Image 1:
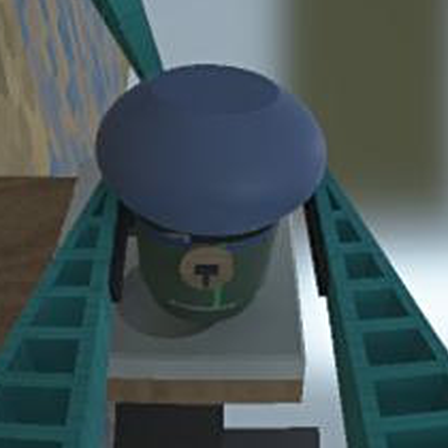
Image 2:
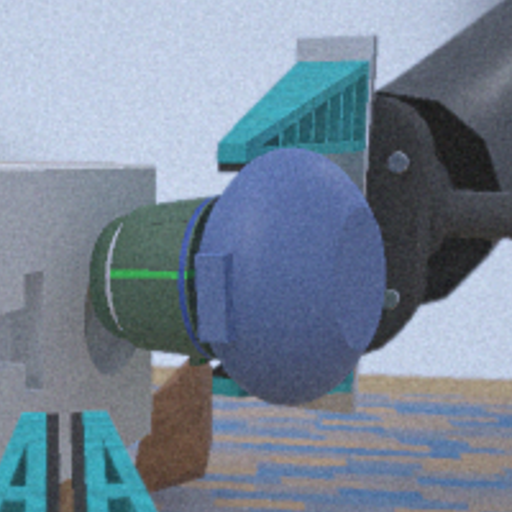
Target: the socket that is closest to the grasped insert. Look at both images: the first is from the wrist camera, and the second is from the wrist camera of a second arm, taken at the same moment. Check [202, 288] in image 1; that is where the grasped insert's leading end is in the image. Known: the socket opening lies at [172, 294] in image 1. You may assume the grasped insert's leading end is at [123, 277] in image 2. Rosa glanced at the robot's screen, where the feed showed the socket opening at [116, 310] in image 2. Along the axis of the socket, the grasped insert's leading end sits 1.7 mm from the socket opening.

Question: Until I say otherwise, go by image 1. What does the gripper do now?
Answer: Tilt the grasped insert's tail end 5° to the left and 6° nearer to the camera, pivoting on its tip. Move the grasped insert 6.9 mm to the left. Then guide it straight in.
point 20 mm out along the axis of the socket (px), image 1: [167, 230]
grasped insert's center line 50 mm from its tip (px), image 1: [214, 87]
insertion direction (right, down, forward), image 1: [-0.01, 0.85, 0.53]
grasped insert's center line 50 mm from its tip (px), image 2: [360, 278]
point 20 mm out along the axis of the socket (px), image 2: [206, 318]
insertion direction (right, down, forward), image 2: [-0.88, -0.10, 0.46]
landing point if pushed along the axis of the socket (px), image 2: [115, 277]
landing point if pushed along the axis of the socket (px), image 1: [202, 293]
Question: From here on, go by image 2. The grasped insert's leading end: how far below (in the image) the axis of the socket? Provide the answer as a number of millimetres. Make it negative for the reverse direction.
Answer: -6.8
